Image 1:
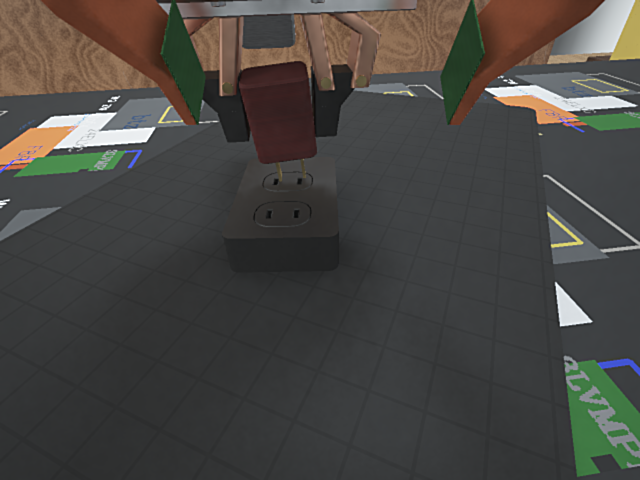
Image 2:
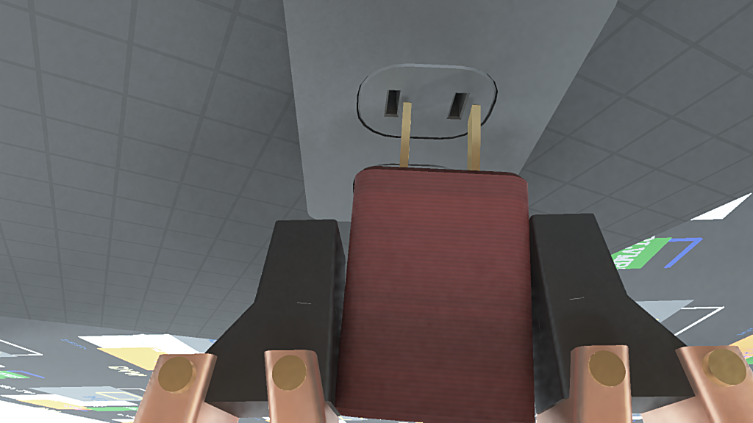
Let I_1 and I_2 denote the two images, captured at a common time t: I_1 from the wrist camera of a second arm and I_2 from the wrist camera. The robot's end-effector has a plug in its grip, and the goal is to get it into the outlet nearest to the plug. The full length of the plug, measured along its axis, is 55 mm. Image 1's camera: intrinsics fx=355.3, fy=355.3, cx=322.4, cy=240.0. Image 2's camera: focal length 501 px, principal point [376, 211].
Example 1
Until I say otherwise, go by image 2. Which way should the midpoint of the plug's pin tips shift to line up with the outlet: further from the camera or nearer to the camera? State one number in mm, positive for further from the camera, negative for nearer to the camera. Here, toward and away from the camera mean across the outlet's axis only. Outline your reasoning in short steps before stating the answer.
Image 2: leading end at [440, 110], outlet at [425, 105]
Image 1: leading end at [292, 176], outlet at [287, 181]
Let g be the gap along the axis, d the offset away from image 2's camera, and s the offset to the right in image 2
s ≈ 2.8 mm
In image 2 it looks 1.3 mm out along the axis: 0.76 g + 0.65 d - 0.01 s = 1.3
In image 1 it looks 2.2 mm out along the axis: 0.88 g - 0.47 d + 0.04 s = 2.2
Solving: g = 2.1 mm, d = -0.5 mm
Answer: 0.5
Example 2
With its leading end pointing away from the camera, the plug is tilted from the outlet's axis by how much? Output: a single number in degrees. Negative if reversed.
-9
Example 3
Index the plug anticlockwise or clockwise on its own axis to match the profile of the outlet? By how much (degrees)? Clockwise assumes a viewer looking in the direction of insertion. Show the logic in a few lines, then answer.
Across its leading end, its midline runs from [403, 109] to [477, 112]
Matched to the outlet, that would run from [403, 107] to [477, 114]
So it's rolled about 6° anticlockwise
Answer: 6° clockwise
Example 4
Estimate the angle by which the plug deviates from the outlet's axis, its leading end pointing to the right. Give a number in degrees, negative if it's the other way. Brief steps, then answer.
Leading end at [440, 110]
50 mm back along its center line: [431, 386]
If it were straight, that would be at [463, 382]
The difference has a component of 32.8 px to the left
At about 6.67 px/mm, that's 32.8 / 6.67 = 4.9 mm
Its rear end leans asin(4.9 / 50) = 6° that way, so its leading end points to the right
Answer: 6
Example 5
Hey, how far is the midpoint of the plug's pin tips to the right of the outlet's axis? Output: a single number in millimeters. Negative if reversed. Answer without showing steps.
2.8
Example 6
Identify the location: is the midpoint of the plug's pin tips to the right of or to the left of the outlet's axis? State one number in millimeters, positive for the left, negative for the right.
-2.8
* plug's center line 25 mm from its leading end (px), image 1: [284, 135]
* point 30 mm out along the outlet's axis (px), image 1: [282, 126]
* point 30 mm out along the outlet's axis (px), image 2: [434, 245]
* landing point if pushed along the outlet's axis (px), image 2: [439, 102]
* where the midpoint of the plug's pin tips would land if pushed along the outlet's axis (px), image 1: [292, 180]
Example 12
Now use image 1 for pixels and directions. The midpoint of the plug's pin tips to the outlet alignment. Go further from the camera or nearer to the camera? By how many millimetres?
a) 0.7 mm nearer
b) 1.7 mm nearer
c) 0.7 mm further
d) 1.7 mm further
a
